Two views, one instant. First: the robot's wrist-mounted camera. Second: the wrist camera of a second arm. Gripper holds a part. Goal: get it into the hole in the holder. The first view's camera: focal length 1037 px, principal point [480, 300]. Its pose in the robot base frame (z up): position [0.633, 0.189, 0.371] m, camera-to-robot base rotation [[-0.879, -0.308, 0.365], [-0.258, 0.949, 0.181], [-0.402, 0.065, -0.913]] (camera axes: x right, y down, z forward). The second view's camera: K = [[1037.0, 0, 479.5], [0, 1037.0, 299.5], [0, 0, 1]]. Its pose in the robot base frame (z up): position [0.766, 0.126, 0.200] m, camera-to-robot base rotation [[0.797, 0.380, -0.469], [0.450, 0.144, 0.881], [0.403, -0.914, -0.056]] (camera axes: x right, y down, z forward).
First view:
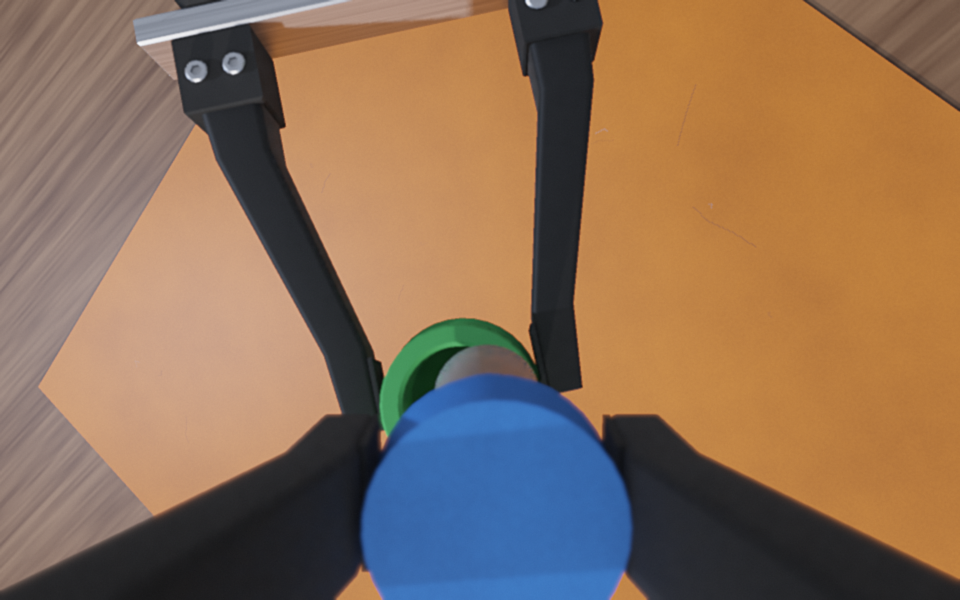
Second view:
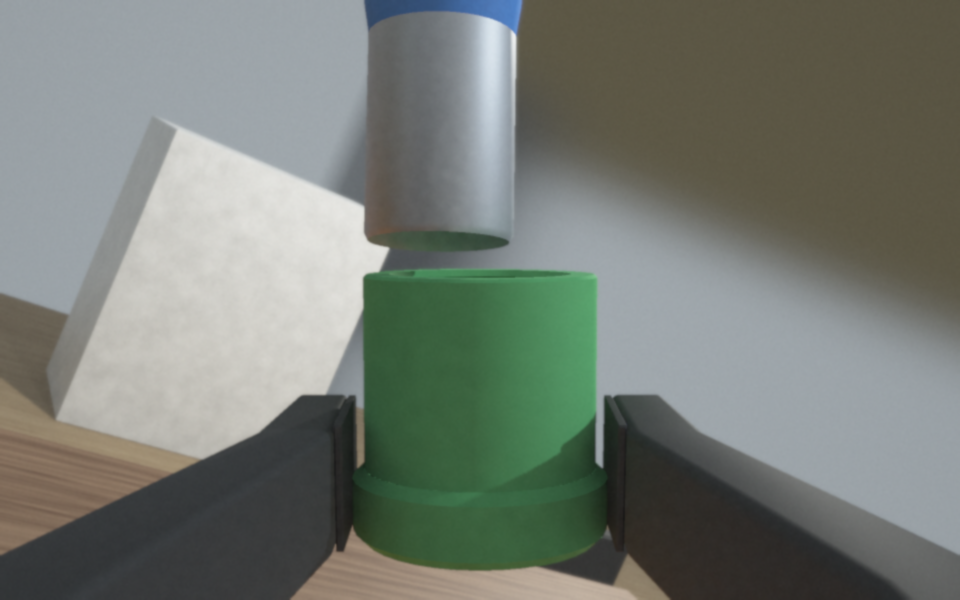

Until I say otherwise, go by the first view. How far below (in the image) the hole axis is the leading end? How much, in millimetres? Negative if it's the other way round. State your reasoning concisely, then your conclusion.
Leading end at [486, 395], hole at [460, 404]
Gap along the axis ≈ 4.1 mm
Pushed straight in, it lands at [486, 393]
Its miss has a component of 10.5 px up in the image
Scale that way ≈ 5.31 px/mm
Offset = 10.5 / 5.31 = 2.0 mm
So: -2.0
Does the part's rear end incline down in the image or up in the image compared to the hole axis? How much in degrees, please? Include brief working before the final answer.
Leading end at [486, 395]
50 mm back along its center line: [492, 475]
If it were straight, that would be at [485, 417]
The difference has a component of 58.6 px down in the image
At about 7.33 px/mm, that's 58.6 / 7.33 = 8.0 mm
Its rear end leans asin(8.0 / 50) = 9° that way, so its leading end points up in the image
So: 9 degrees down
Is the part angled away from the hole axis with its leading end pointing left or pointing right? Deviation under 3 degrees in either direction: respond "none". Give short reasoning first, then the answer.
Leading end at [486, 395]
50 mm back along its center line: [492, 475]
If it were straight, that would be at [485, 417]
The difference has a component of 7.4 px right
At about 7.3 px/mm, that's 7.4 / 7.3 = 1.0 mm
Its rear end leans asin(1.0 / 50) = 1° that way, so its leading end points left
So: none
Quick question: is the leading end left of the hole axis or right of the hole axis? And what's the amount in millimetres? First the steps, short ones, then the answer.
Leading end at [486, 395], hole at [460, 404]
Gap along the axis ≈ 4.1 mm
Pushed straight in, it lands at [486, 393]
Its miss has a component of 26.7 px right
Scale that way ≈ 5.29 px/mm
Offset = 26.7 / 5.29 = 5.0 mm
So: 5.0 mm right
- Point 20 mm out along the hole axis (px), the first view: [456, 412]
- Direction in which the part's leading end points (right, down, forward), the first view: [-0.01, -0.13, 0.99]
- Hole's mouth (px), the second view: [480, 273]
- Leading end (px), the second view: [438, 242]
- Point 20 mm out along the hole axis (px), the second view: [480, 118]
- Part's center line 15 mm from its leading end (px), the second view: [440, 128]
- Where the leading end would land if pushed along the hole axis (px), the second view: [438, 273]
